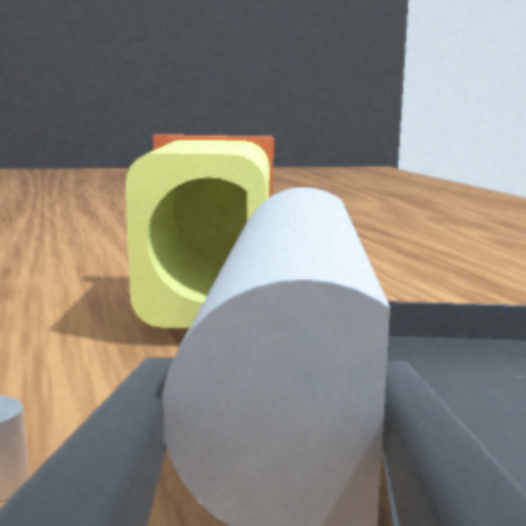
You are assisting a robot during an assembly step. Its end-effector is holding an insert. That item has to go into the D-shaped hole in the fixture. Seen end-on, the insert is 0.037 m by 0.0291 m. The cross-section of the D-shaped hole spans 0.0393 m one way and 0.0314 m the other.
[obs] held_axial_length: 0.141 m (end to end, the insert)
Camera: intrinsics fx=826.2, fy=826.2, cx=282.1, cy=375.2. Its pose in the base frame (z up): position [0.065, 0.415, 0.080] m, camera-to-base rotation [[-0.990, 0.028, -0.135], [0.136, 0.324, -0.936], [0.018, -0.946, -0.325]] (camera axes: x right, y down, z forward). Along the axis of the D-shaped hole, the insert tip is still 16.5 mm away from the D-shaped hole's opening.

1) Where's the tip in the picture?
(303, 252)
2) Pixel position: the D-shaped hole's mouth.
(210, 241)
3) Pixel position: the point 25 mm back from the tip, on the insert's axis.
(303, 266)
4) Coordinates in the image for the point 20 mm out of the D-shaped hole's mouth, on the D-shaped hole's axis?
(204, 253)
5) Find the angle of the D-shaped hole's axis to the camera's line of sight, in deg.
11
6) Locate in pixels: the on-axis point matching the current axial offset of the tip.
(205, 251)
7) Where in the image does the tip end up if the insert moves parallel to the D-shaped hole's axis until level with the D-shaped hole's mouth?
(301, 242)
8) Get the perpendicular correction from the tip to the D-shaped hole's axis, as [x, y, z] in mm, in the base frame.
[28.5, -3.9, -0.3]
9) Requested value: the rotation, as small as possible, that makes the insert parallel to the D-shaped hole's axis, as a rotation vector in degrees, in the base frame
[-2, 0, 2]
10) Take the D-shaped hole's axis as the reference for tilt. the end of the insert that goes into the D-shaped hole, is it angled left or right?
right
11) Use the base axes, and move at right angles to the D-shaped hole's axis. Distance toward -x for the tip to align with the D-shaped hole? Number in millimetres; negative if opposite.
-28.5
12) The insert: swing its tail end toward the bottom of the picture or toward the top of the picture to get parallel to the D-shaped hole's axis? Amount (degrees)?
2° down
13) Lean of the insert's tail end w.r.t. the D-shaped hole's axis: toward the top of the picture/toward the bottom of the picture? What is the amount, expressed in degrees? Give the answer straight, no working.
2° up
